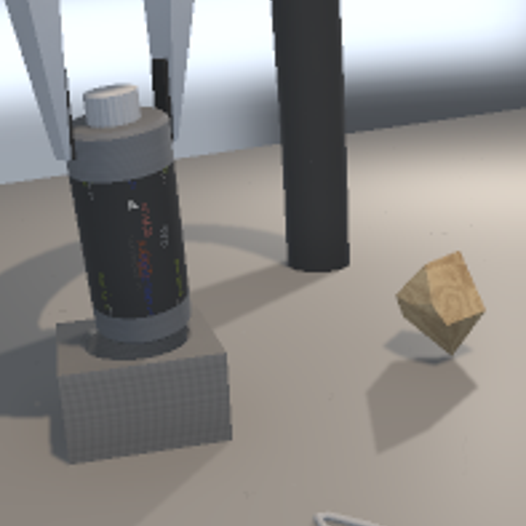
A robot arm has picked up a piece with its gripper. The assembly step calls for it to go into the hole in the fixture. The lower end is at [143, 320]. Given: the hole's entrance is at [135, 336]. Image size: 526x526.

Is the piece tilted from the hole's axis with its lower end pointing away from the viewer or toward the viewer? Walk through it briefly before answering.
If it were straight, the piece would be seen about 69° from end-on
It's seen about 60° from end-on
Its tail end leans 69 - 60 = 9° toward the viewer, so its lower end points away from the viewer
=> away

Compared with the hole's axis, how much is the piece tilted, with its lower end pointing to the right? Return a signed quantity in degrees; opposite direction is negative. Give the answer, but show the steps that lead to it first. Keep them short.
Lower end at [143, 320]
50 mm back along its center line: [129, 221]
If it were straight, that would be at [133, 215]
The difference has a component of 5.1 px to the left
At about 2.26 px/mm, that's 5.1 / 2.26 = 2.3 mm
Its tail end leans asin(2.3 / 50) = 3° that way, so its lower end points to the right
=> 3
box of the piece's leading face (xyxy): [100, 298, 187, 344]
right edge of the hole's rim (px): [186, 331]
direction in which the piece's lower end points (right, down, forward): [0.13, 0.91, 0.40]
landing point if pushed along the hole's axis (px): [144, 329]
